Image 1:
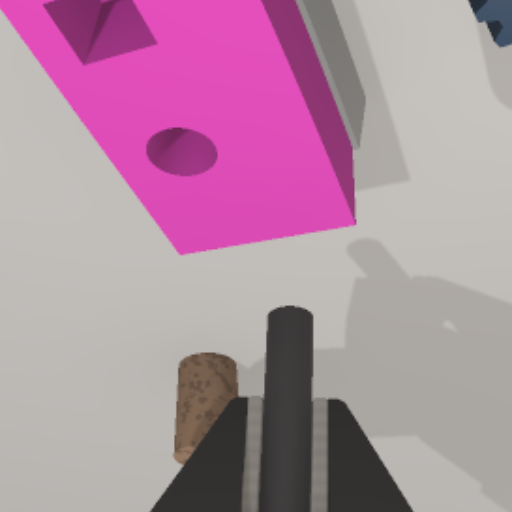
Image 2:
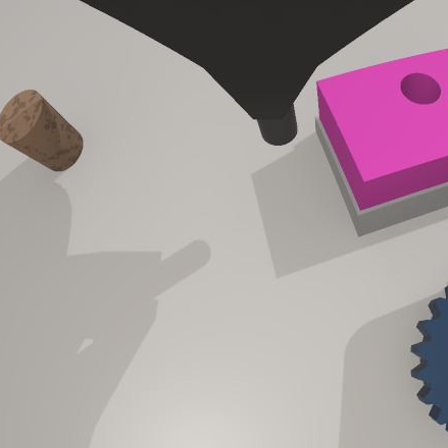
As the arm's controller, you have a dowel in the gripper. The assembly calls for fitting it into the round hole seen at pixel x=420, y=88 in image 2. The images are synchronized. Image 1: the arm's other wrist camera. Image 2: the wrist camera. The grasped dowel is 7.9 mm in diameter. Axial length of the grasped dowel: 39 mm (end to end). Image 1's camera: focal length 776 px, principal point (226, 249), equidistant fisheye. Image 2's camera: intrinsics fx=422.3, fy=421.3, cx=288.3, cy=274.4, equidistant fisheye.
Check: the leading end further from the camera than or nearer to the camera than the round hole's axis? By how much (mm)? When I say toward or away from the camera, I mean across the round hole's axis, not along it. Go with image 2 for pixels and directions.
19.7 mm nearer
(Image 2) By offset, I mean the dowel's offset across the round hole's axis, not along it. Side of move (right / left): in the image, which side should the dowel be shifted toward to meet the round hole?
Right
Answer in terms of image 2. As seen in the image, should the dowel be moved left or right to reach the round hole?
Right
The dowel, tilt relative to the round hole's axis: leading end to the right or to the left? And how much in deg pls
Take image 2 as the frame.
0.0 deg
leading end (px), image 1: (290, 317)
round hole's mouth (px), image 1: (181, 152)
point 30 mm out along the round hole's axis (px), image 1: (156, 339)
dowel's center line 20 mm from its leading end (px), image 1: (287, 426)
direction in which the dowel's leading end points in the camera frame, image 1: [0.06, -0.82, 0.57]
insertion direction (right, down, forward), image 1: [0.06, -0.82, 0.57]
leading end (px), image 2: (279, 130)
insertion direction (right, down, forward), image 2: [0.11, 0.23, 0.97]
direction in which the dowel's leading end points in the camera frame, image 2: [0.11, 0.23, 0.97]
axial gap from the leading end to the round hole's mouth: 6.8 mm
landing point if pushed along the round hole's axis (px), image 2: (283, 146)
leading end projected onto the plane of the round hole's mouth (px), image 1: (291, 284)
